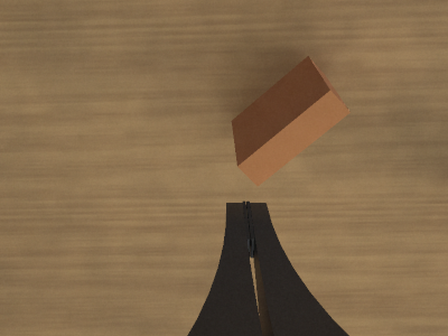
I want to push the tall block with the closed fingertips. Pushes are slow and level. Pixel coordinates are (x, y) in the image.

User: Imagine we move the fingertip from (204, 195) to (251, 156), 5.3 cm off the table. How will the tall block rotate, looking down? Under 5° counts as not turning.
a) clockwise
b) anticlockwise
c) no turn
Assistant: c
